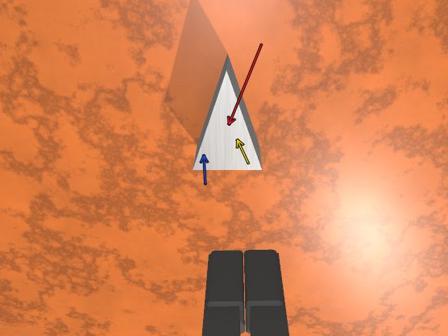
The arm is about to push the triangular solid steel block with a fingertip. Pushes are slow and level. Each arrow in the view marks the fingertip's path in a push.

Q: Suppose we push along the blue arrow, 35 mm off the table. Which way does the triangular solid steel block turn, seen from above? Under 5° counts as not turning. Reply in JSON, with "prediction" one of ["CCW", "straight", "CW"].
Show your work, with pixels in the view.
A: The push goes from [205, 184] to [203, 155].
In the view, it goes mostly up.
The center of mass is at [227, 128]. Projected to the push's height, it's at [227, 137].
The push's line passes left of the center of mass.
Pushing up, left of the center of mass, turns it clockwise.
Answer: {"prediction": "CW"}
